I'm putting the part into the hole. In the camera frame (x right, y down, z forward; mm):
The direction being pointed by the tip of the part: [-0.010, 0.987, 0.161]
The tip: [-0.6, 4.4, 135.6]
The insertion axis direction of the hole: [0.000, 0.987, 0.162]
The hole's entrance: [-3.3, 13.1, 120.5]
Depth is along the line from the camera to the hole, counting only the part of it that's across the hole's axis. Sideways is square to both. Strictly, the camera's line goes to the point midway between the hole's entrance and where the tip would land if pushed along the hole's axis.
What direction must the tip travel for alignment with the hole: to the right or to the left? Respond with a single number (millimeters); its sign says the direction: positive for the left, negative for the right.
2.9

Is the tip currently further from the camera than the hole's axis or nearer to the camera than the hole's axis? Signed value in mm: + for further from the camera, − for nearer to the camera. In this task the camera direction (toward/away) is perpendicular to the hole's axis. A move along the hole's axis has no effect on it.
16.3

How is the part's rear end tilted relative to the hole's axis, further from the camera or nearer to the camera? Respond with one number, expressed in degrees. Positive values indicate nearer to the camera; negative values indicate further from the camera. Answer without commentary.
0

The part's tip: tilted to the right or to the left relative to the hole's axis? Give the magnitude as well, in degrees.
left, 1 deg
